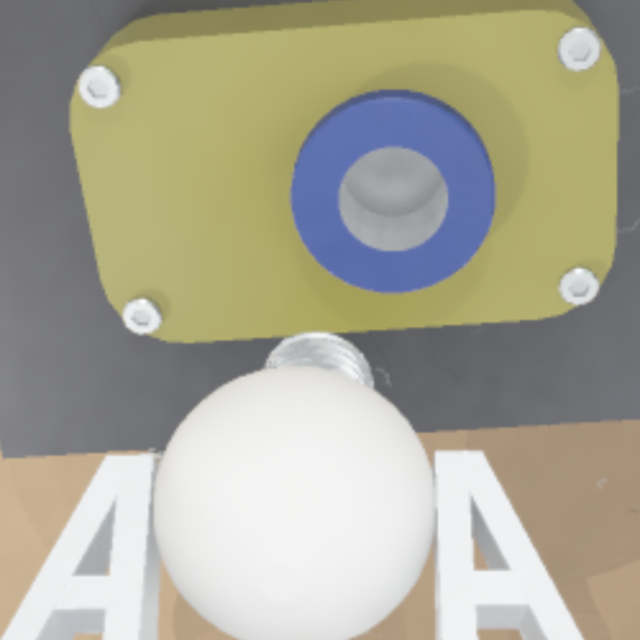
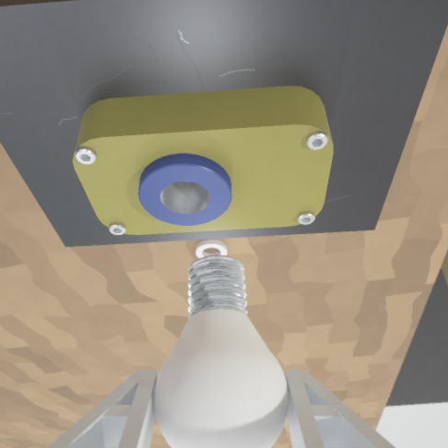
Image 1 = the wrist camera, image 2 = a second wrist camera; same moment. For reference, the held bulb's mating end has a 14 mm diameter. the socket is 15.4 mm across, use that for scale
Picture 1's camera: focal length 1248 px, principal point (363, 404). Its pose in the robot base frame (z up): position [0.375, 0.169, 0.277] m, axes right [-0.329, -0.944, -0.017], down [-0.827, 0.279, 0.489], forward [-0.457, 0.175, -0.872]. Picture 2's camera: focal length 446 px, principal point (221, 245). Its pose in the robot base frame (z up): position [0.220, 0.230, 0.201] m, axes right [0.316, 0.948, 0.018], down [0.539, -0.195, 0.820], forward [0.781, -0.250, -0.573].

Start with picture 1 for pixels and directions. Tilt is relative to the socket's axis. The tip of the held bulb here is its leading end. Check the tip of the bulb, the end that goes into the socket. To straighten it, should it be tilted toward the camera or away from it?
Toward the camera
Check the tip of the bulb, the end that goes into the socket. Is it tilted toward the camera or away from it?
Away from it
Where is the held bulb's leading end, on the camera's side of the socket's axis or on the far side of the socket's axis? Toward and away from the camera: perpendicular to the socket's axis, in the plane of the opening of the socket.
Far side
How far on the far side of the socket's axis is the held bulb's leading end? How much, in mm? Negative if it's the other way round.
12.0
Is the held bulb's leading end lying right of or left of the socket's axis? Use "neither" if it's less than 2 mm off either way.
Left
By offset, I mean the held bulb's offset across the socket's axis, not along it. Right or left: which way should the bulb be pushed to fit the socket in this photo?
It should be pushed to the right.
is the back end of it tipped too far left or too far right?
left
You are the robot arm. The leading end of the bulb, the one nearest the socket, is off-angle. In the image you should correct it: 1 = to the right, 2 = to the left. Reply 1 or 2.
2
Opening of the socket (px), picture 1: (393, 200)
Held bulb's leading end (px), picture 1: (318, 381)
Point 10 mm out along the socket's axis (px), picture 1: (393, 226)
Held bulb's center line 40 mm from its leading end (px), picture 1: (286, 555)
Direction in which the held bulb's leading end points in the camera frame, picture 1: [0.04, -0.42, 0.91]
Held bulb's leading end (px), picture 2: (216, 267)
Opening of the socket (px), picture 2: (185, 198)
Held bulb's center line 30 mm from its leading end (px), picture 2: (221, 392)
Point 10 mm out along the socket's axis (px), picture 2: (184, 223)
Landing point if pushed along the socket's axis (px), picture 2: (214, 171)
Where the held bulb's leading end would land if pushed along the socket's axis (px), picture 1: (329, 275)
